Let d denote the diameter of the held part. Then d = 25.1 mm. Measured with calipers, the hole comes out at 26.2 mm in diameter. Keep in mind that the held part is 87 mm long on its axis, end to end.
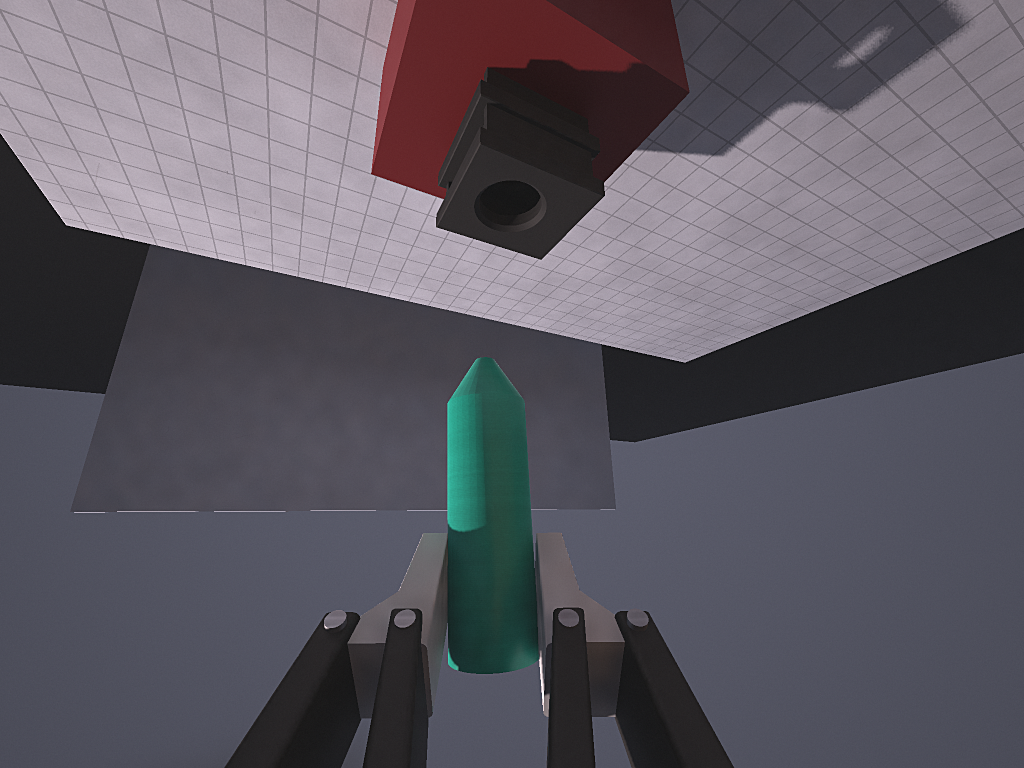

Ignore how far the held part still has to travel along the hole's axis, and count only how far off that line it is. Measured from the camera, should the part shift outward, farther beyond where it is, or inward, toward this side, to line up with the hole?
Outward
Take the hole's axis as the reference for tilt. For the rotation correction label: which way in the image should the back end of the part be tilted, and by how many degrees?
Left, 1.9°
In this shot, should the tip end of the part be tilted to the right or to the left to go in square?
It should be tilted to the right.
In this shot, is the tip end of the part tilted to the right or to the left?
It's tilted to the left.
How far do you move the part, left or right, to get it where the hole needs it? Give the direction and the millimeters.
10 mm right
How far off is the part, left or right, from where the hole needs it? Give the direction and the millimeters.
10 mm left
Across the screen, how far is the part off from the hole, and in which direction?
10 mm to the left
